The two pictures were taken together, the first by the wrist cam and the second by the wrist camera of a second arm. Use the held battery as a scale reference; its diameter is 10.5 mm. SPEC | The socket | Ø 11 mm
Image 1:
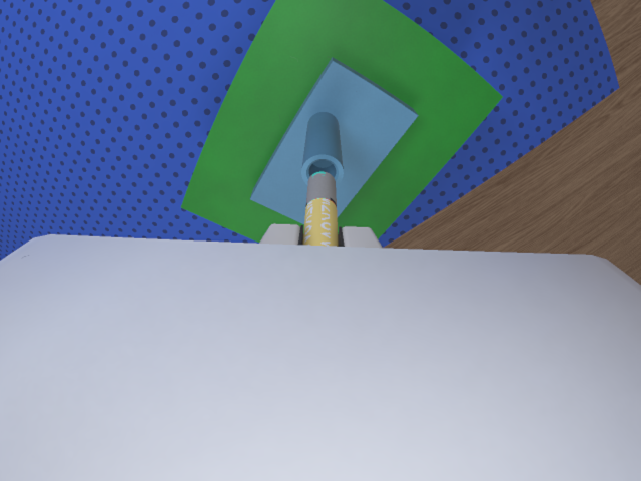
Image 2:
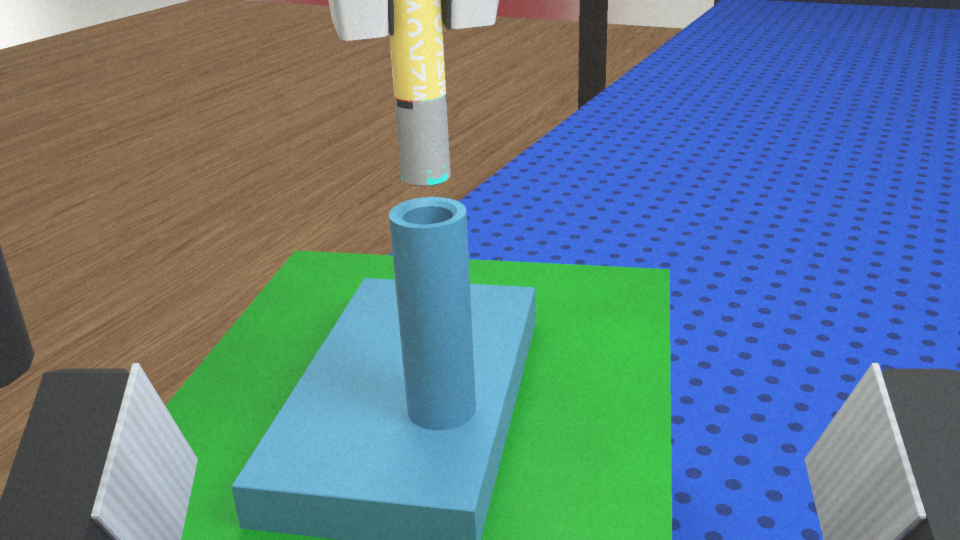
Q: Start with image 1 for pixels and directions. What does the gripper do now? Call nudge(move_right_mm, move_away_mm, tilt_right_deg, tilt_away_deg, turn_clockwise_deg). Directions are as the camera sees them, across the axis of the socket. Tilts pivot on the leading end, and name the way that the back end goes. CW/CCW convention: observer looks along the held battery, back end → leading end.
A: nudge(0.2, 0.1, 0, 0, 0)
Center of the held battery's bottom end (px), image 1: (321, 183)
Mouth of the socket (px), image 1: (322, 173)
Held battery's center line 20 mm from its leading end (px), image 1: (321, 214)
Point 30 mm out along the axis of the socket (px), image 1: (321, 218)
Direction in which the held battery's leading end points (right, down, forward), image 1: [0.01, -0.65, 0.76]
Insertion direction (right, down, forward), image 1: [0.01, -0.65, 0.76]
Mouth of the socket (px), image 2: (427, 212)
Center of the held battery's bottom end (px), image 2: (426, 177)
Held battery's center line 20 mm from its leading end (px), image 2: (419, 85)
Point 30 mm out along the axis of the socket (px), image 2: (417, 75)
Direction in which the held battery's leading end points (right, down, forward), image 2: [0.04, 0.89, 0.46]
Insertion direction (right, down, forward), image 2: [0.04, 0.89, 0.46]
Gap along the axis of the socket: 8 mm
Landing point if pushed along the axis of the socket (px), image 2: (428, 212)
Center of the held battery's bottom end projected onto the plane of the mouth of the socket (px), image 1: (322, 173)
